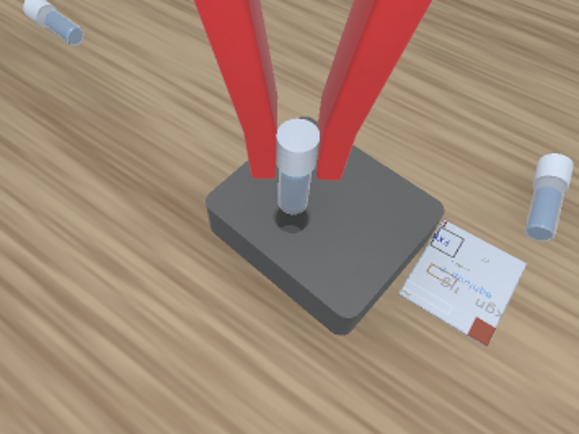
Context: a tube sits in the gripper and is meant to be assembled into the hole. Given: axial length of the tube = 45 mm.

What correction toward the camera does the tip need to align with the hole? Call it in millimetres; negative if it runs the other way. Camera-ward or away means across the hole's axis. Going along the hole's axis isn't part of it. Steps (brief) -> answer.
Tip at (292, 202), hole at (292, 216)
Gap along the axis ≈ 7.8 mm
Pushed straight in, it lands at (291, 212)
Its miss has a component of 4.7 px away from the camera
Scale that way ≈ 1.91 px/mm
Offset = 4.7 / 1.91 = 2.5 mm
=> 2.5
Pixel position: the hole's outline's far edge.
(293, 203)
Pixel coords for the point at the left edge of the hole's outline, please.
(275, 215)
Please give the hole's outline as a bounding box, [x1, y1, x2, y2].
[275, 203, 308, 231]
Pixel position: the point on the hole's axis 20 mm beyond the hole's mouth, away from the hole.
(294, 191)
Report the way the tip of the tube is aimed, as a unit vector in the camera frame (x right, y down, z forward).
[0.02, 0.51, 0.86]
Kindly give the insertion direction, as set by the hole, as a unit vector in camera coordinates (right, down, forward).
[0.02, 0.52, 0.85]
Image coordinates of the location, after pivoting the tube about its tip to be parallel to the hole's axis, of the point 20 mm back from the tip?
(294, 175)
